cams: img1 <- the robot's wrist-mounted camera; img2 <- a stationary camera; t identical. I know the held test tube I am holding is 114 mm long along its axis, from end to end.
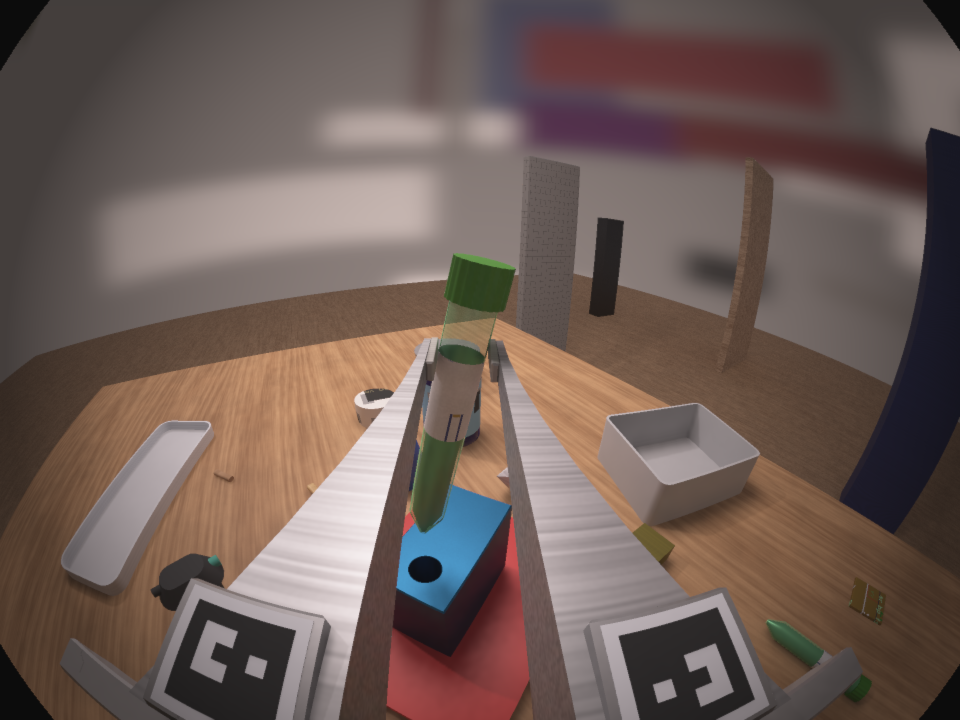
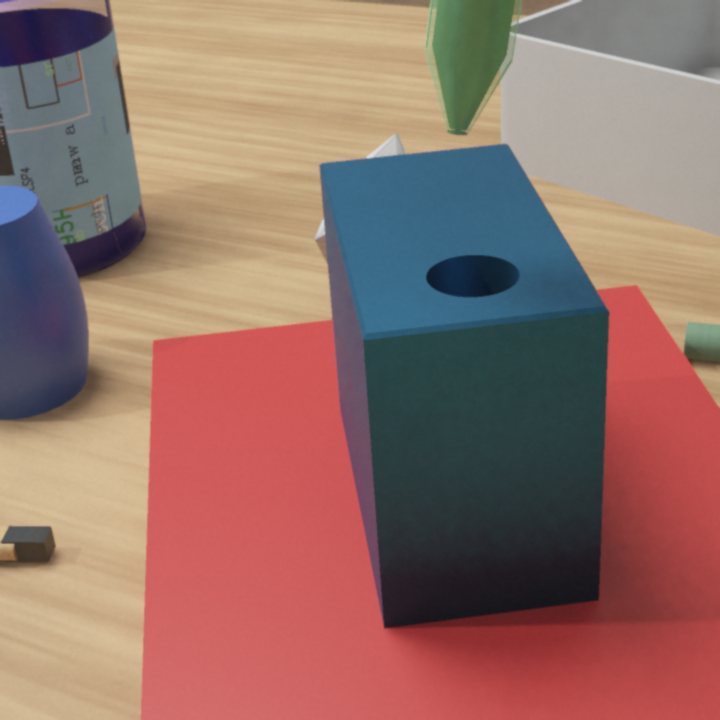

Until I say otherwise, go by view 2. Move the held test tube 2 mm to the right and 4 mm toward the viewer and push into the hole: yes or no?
No. Swing the held test tube's back end 9.6° to the left and 7.2° toward the viewer, pivoting on its tip. Then make that move, and push it straight in.
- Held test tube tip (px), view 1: (423, 530)
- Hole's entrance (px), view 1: (425, 569)
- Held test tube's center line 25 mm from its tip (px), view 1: (431, 492)
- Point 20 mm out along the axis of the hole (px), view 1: (421, 545)
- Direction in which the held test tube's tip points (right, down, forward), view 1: [-0.24, 0.90, 0.36]
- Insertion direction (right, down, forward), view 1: [-0.03, 0.92, 0.38]
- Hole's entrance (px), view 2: (472, 275)
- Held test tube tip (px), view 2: (457, 132)
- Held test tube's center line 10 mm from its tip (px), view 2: (465, 74)
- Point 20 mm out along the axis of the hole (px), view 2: (470, 170)
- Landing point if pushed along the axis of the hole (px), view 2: (461, 265)
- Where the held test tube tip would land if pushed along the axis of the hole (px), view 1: (427, 561)
